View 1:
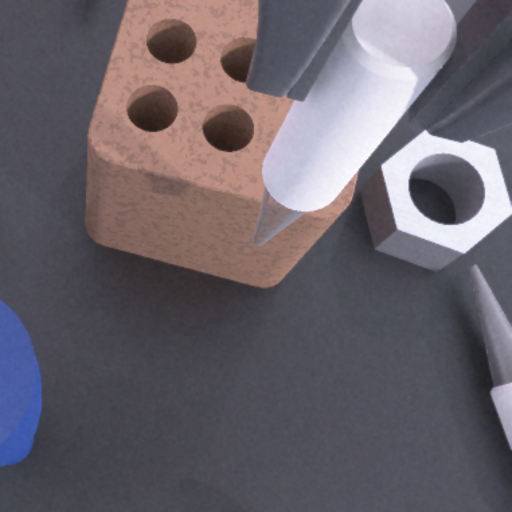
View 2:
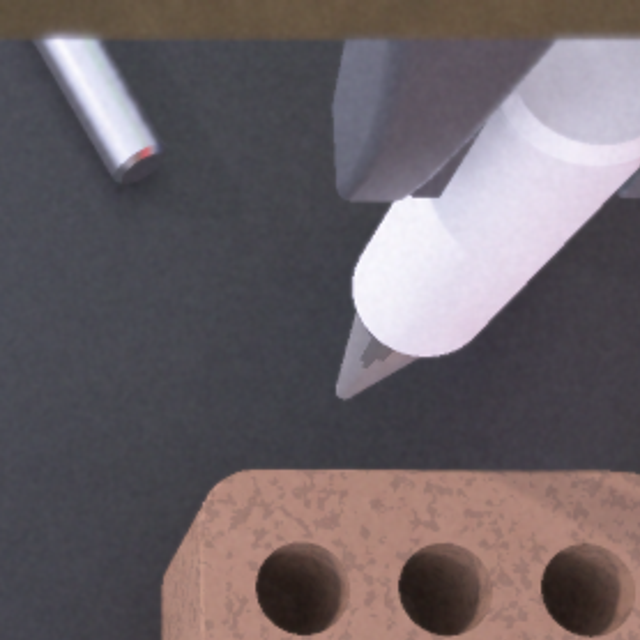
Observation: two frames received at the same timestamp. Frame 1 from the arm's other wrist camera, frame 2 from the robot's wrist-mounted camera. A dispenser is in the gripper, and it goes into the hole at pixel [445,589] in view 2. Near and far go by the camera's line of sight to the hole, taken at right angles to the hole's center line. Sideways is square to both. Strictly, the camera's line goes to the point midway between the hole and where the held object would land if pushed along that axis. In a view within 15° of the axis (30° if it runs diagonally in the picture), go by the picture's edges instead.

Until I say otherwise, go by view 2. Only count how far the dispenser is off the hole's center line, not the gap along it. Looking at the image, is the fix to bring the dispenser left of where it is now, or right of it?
The fix is to bring it right.
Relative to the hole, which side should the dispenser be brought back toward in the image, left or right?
Right
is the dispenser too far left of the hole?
yes
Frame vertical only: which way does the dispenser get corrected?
Toward the bottom
